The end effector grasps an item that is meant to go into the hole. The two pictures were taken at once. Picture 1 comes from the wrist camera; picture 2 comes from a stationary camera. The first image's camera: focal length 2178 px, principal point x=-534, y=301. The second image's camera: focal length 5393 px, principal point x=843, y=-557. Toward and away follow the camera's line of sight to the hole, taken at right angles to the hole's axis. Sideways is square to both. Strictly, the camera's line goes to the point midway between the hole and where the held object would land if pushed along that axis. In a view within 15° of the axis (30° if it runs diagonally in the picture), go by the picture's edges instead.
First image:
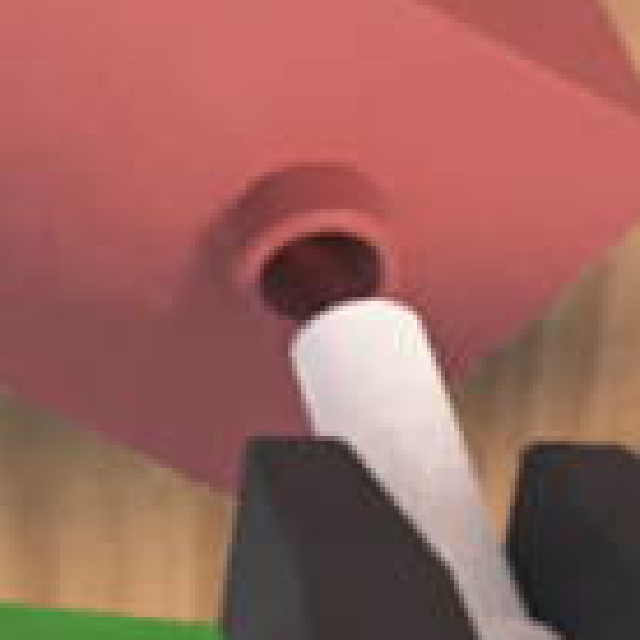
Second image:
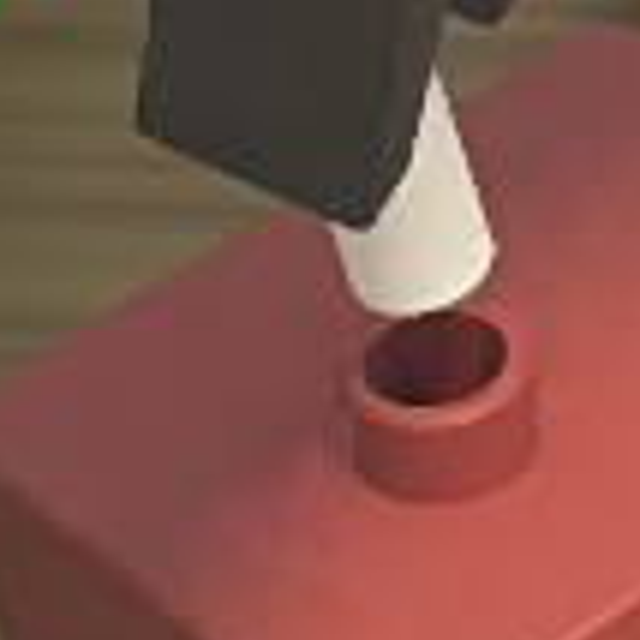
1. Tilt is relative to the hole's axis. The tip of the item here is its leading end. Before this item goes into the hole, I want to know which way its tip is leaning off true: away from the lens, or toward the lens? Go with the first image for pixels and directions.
Toward the lens
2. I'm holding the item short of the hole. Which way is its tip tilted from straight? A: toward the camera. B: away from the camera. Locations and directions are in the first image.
A
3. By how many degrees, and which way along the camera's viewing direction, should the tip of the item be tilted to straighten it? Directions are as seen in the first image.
8° away from the camera
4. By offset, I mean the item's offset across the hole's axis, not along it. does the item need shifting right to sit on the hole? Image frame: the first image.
no
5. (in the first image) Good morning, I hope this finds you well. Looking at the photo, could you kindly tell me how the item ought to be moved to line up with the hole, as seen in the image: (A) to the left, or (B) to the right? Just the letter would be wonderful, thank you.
A
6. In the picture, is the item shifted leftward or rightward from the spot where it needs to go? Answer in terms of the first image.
It's shifted rightward.
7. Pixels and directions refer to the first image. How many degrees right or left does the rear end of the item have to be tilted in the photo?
2° left.
